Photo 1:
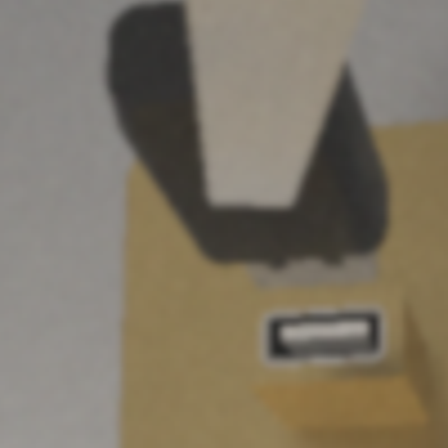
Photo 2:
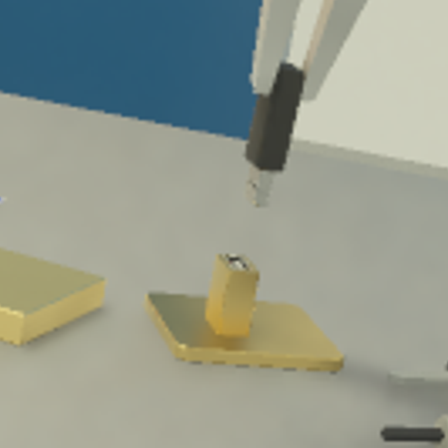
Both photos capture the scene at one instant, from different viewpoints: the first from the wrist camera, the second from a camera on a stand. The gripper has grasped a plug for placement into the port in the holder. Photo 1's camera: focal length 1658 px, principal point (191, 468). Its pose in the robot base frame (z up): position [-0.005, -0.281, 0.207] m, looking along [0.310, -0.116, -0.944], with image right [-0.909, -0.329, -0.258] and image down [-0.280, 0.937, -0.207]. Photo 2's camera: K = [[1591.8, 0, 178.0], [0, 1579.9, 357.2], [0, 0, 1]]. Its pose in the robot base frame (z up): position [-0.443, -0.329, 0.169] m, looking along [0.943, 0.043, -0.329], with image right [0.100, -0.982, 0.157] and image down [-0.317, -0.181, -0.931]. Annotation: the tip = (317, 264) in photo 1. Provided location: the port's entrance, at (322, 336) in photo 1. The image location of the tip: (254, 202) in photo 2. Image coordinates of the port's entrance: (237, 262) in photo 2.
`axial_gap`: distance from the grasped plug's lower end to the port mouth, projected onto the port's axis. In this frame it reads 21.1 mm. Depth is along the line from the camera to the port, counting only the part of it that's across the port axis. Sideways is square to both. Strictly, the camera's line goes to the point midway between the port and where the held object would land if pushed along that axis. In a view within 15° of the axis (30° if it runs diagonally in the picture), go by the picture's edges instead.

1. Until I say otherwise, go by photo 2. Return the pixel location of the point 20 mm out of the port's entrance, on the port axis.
(248, 202)
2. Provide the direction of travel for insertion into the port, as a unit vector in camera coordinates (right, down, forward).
[-0.16, 0.93, 0.33]
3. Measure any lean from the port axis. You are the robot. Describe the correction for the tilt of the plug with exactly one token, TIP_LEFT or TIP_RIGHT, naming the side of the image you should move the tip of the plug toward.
TIP_RIGHT
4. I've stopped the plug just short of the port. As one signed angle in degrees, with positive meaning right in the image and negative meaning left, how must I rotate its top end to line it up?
-3°
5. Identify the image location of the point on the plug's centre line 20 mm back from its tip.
(269, 139)
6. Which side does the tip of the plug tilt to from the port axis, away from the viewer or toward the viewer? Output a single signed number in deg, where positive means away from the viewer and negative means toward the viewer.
-1
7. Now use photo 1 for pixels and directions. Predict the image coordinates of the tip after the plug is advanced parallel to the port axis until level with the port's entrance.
(353, 327)
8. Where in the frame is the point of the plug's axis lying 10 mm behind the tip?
(297, 224)
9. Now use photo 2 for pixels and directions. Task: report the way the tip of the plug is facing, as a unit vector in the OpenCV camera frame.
[-0.21, 0.93, 0.32]
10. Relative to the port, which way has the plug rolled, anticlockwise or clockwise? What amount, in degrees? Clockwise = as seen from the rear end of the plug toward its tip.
1° clockwise
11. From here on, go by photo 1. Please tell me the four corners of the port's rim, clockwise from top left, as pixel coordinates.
(266, 316), (380, 309), (380, 355), (266, 362)
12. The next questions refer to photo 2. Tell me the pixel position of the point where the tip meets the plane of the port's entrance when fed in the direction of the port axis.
(243, 266)
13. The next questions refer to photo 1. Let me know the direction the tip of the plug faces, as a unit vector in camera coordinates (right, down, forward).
[0.26, 0.26, 0.93]
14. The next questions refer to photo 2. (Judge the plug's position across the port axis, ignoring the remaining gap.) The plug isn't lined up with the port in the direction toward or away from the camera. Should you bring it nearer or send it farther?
Farther
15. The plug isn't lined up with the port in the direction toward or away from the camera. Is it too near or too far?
Too near
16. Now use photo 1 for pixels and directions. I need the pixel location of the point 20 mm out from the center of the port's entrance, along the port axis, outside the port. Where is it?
(285, 279)
